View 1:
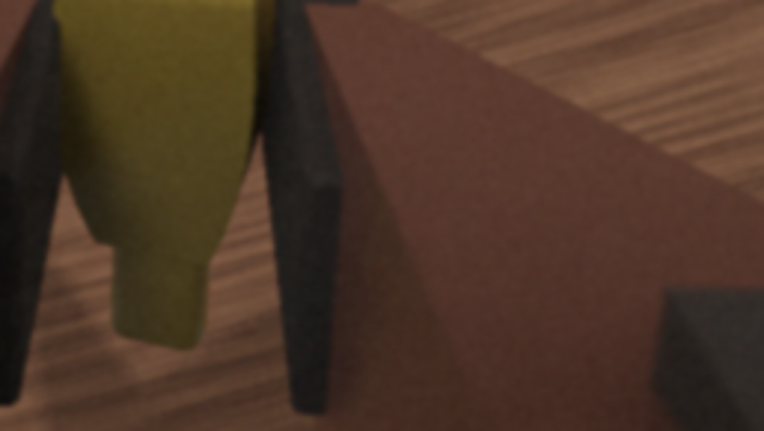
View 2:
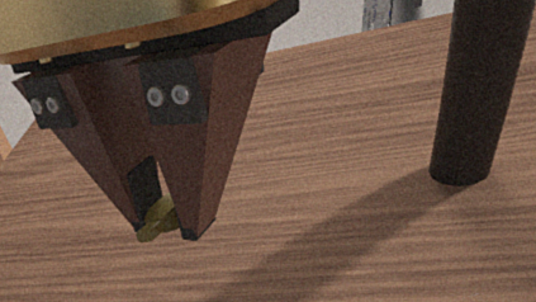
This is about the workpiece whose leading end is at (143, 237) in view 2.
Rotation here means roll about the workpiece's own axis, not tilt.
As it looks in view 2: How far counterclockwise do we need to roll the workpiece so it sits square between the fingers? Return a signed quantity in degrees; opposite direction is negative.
-14
